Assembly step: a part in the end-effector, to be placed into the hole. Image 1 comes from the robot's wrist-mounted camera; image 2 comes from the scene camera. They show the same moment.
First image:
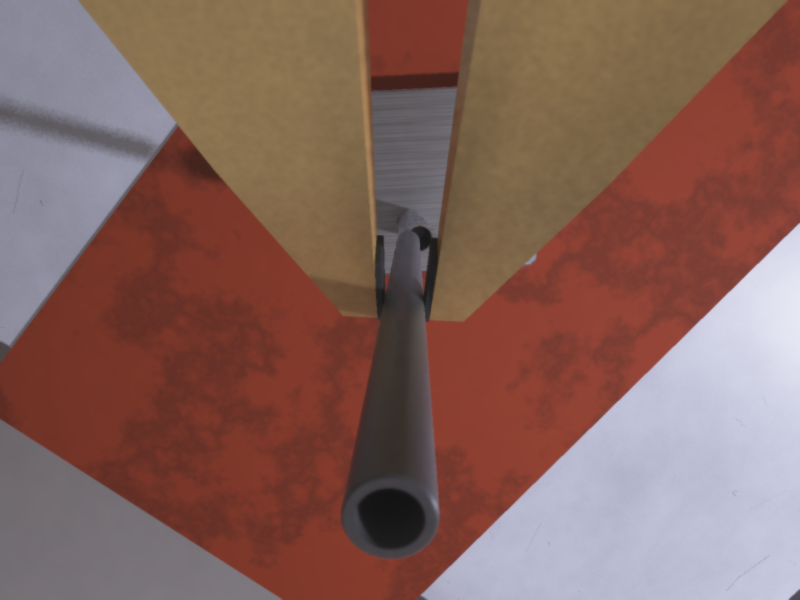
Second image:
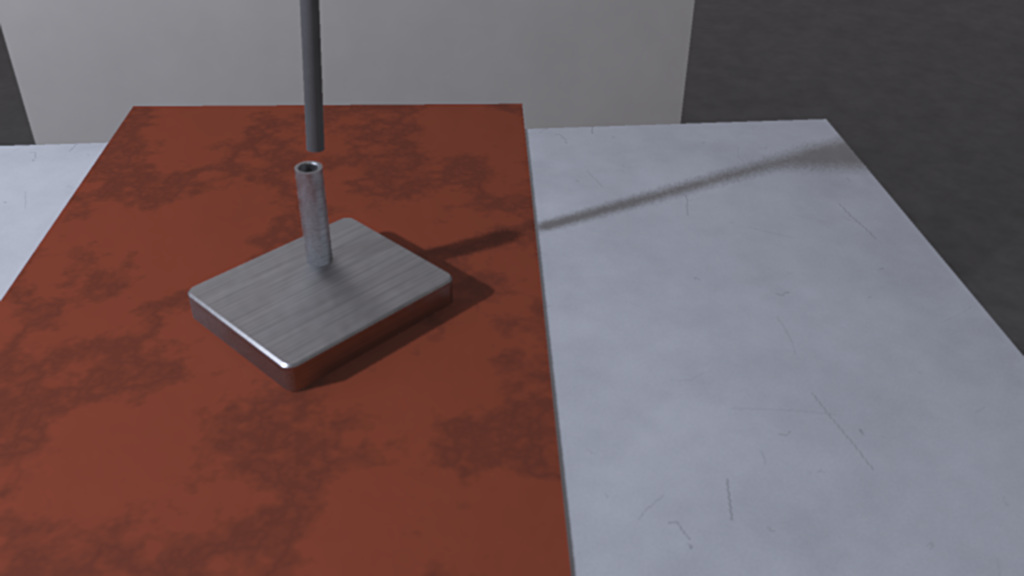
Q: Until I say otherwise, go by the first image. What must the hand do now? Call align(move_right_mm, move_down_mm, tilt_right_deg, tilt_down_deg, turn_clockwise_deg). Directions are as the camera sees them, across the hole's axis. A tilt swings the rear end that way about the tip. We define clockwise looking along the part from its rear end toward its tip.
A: align(4.5, -0.1, 5, 0, 0)
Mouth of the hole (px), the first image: (419, 238)
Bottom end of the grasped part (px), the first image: (408, 242)
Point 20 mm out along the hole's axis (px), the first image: (425, 247)
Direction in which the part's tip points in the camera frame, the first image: [0.02, -0.26, 0.97]
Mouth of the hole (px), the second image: (308, 167)
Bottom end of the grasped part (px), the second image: (315, 148)
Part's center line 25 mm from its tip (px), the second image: (313, 91)
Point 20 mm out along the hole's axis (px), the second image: (303, 123)
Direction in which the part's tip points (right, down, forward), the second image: [-0.06, 0.85, 0.52]
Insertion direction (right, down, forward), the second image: [-0.01, 0.82, 0.57]
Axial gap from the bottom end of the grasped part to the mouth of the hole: 7.1 mm
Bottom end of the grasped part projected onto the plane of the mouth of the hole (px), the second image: (317, 163)
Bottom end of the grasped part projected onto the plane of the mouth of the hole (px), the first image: (406, 239)
